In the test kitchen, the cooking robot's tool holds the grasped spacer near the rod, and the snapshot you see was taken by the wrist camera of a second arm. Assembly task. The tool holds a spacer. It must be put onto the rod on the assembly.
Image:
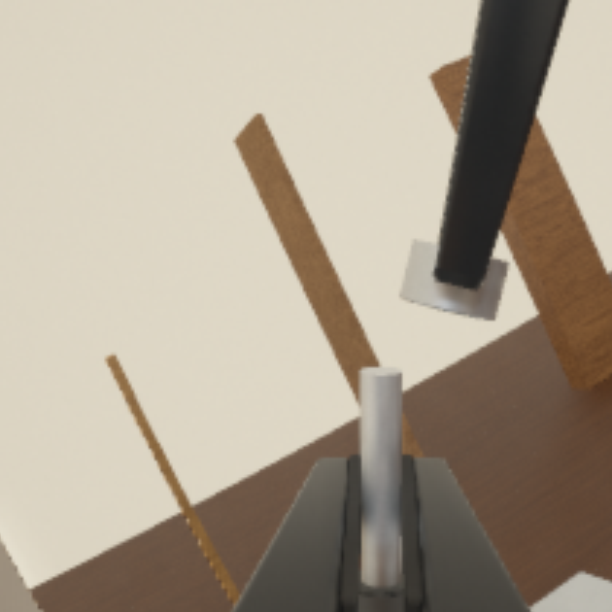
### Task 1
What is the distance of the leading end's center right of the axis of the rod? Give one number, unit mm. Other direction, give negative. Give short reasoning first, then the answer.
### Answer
Leading end at (447, 309), rod at (381, 370)
Gap along the axis ≈ 10.0 mm
Pushed straight on, it lands at (446, 381)
Its miss has a component of 65.0 px right
Scale that way ≈ 7.17 px/mm
Offset = 65.0 / 7.17 = 9.1 mm
So: 9.1

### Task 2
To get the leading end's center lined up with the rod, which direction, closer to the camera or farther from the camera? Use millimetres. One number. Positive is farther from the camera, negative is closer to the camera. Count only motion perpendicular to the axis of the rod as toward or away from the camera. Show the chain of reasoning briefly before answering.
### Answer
Leading end at (447, 309), rod at (381, 370)
Gap along the axis ≈ 10.0 mm
Pushed straight on, it lands at (446, 381)
Its miss has a component of 10.8 px closer to the camera
Scale that way ≈ 1.51 px/mm
Offset = 10.8 / 1.51 = 7.2 mm
So: 7.2

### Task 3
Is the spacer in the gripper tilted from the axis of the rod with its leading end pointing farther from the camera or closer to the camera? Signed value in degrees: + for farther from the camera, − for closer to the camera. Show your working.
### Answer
If it were straight, the spacer would be seen about 82° from end-on
It's seen about 87° from end-on
Its rear end leans 87 - 82 = 5° farther from the camera, so its leading end points closer to the camera
So: -5

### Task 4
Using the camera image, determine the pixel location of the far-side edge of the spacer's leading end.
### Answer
(444, 306)

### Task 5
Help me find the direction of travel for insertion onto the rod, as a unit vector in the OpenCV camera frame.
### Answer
[0.00, 1.00, 0.08]

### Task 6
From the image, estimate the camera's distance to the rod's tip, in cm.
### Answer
12.9 cm

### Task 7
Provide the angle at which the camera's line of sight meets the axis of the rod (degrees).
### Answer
78

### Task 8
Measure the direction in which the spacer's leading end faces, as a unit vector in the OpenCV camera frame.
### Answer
[-0.24, 0.97, 0.01]
